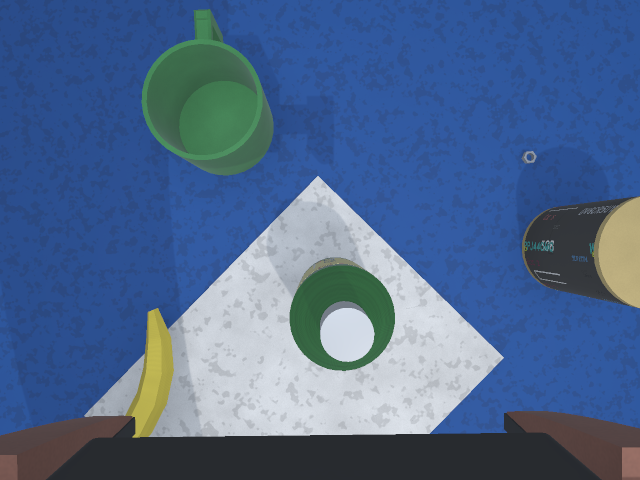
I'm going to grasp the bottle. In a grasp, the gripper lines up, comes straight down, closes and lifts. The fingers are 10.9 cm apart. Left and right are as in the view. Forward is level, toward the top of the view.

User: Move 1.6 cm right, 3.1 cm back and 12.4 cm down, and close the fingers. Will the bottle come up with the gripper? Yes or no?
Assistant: No

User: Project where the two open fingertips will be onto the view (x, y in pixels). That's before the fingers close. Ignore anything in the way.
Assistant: [250, 389] and [443, 387]
